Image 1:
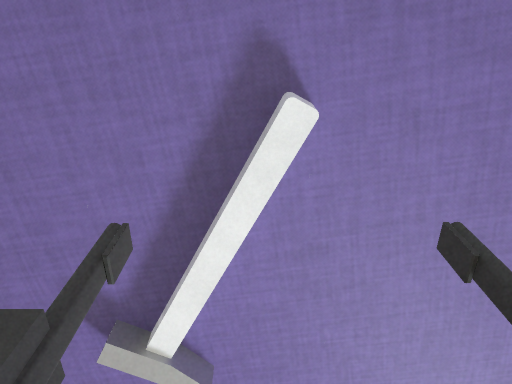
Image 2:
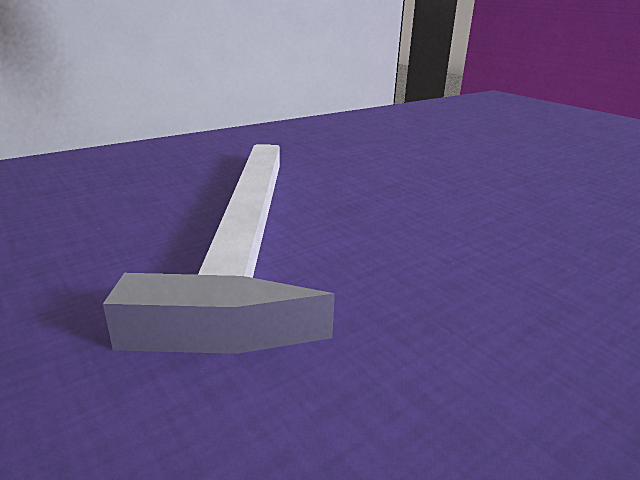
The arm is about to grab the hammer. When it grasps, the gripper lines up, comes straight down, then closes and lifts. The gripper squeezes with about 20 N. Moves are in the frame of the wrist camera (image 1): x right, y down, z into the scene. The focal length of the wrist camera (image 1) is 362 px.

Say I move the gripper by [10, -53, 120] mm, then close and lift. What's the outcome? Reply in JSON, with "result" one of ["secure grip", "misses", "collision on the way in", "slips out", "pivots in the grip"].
{"result": "pivots in the grip"}

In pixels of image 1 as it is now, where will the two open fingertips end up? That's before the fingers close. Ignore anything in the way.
[208, 133] and [362, 132]

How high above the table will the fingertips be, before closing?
12 mm

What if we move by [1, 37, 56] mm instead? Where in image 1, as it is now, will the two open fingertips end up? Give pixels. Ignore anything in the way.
[173, 298] and [382, 297]
